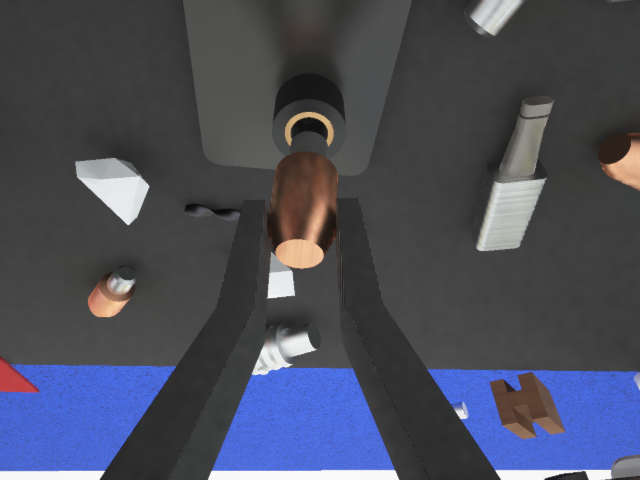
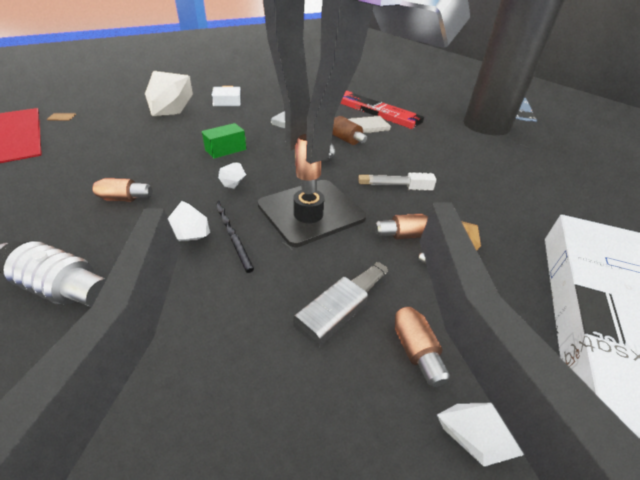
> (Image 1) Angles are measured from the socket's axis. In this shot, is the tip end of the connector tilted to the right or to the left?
It's tilted to the right.
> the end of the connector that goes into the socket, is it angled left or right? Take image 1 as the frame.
right
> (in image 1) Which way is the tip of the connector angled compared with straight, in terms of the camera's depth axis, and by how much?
Toward the camera, 1.9°
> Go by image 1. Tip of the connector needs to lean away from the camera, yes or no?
Yes
